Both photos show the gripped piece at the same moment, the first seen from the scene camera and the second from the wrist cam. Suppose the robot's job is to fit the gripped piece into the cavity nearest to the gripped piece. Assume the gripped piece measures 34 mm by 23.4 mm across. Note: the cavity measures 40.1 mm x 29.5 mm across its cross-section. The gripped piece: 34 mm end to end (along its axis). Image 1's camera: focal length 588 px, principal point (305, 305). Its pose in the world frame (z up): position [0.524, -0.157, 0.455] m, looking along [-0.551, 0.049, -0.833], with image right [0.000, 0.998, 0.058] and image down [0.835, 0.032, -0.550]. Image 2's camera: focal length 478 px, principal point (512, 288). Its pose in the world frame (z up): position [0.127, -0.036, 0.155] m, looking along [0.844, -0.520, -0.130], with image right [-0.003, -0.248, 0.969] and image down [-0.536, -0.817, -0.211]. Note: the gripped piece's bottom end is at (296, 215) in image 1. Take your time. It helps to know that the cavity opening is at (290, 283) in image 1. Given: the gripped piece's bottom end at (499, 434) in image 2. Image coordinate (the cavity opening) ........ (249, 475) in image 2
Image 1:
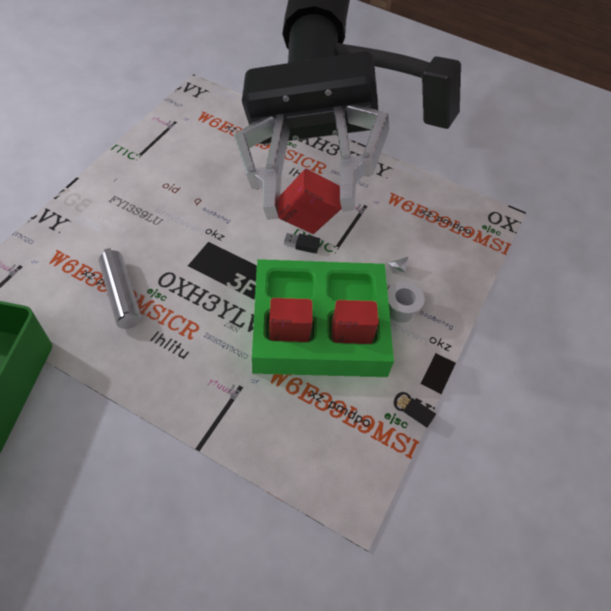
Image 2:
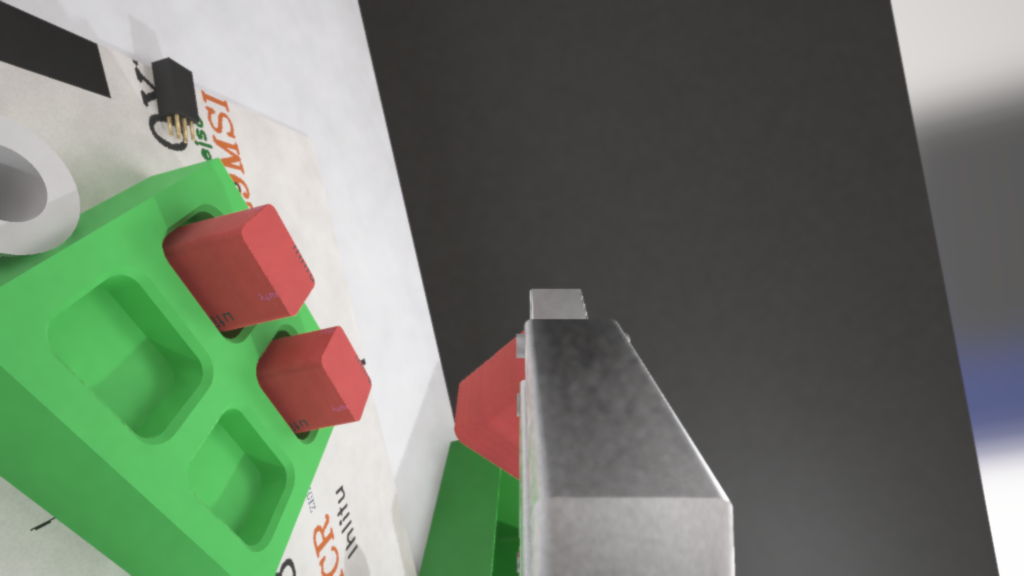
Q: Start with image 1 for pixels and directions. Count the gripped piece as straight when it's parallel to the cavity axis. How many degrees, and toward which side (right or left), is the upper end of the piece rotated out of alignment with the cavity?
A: 30.7° to the right
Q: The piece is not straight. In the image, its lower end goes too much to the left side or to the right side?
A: left
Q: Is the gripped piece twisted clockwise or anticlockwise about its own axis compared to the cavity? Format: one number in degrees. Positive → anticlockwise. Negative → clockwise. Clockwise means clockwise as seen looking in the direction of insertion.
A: -1.4
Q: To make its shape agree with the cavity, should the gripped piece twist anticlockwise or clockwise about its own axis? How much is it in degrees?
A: 1.4° anticlockwise
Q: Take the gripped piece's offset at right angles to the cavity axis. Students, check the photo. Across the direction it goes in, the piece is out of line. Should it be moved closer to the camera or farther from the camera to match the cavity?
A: Closer
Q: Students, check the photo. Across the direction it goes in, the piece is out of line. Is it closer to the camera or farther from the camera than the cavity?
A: Farther
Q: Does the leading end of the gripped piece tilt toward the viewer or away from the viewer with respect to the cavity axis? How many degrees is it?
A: 0.6° away
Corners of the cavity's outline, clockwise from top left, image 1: (268, 269), (313, 270), (314, 298), (267, 296)
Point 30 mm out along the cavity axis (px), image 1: (292, 262)
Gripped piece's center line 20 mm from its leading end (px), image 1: (311, 200)
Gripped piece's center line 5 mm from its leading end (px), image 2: (511, 426)
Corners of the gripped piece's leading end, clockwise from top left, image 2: (459, 377), (536, 432), (541, 494), (452, 437)
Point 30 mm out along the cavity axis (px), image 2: (333, 460)
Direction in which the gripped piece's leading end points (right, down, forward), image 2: [-0.71, 0.61, 0.35]
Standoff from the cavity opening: 84.9 mm
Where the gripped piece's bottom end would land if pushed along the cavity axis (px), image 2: (242, 480)
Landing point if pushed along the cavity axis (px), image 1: (292, 280)
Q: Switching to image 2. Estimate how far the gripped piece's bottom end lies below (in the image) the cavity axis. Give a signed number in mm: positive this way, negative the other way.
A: +1.2
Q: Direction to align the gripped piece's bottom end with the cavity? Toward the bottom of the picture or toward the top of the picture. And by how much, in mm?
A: 1.2 mm up
